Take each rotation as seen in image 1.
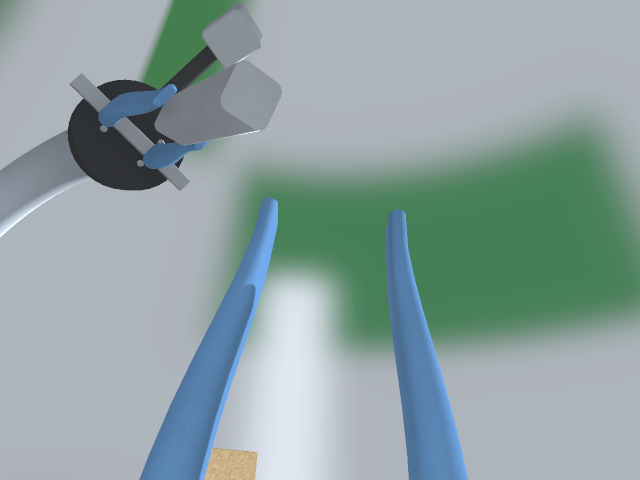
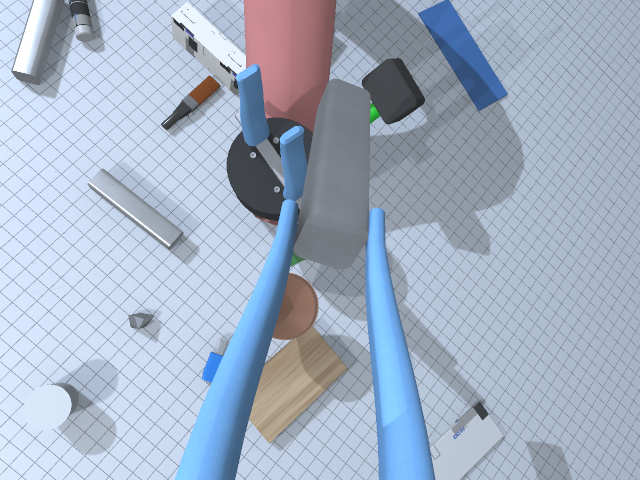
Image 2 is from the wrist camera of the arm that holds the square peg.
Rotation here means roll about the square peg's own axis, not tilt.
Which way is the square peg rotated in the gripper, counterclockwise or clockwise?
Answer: counterclockwise
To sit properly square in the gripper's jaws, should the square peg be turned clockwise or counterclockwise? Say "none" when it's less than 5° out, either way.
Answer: clockwise
